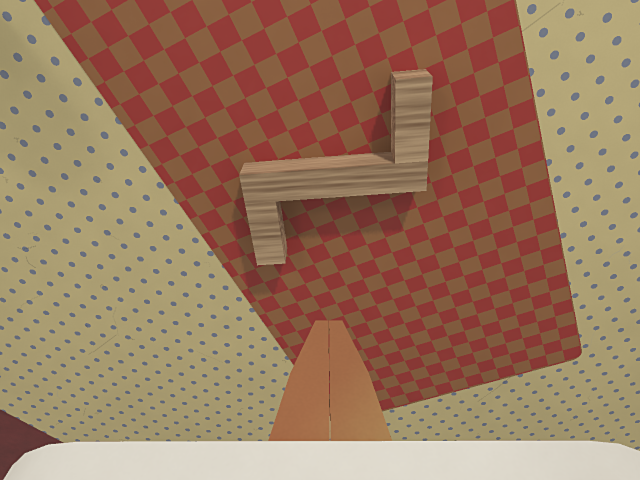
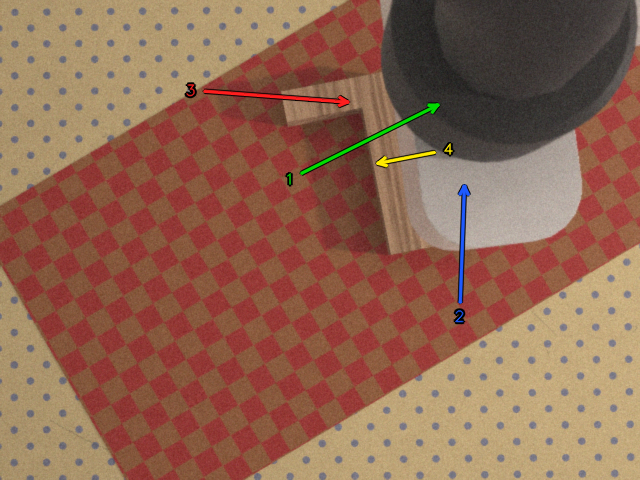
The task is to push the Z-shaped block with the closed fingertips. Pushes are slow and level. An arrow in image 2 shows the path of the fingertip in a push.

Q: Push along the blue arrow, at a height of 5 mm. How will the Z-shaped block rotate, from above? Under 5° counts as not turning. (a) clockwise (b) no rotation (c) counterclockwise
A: c
